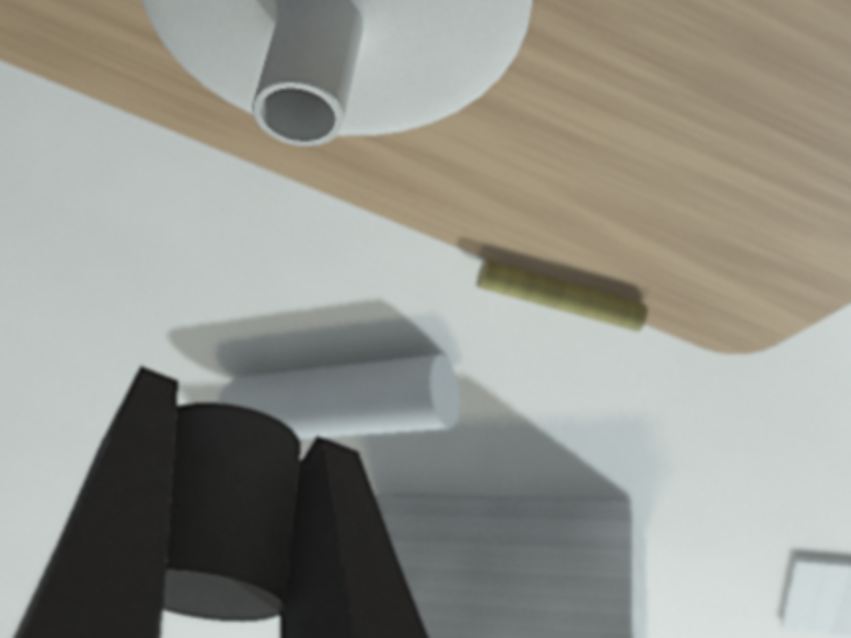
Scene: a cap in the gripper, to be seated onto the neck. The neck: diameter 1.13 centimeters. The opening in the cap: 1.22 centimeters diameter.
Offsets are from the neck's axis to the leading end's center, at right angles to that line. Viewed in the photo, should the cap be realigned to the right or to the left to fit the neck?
Left

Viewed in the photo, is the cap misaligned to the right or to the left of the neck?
Right

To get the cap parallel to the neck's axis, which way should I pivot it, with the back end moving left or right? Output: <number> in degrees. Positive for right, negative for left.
-5

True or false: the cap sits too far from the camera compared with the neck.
True

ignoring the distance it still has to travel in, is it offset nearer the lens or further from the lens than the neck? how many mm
further from the lens, 0.7 mm

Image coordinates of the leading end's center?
(226, 434)

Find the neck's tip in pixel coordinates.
(297, 115)

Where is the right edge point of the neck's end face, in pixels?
(343, 126)

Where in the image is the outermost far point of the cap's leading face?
(219, 462)

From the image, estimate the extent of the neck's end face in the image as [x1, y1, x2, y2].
[251, 81, 343, 147]

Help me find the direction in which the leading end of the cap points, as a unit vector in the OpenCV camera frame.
[0.14, -0.81, 0.57]

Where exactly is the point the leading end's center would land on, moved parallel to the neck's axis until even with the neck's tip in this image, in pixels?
(303, 120)
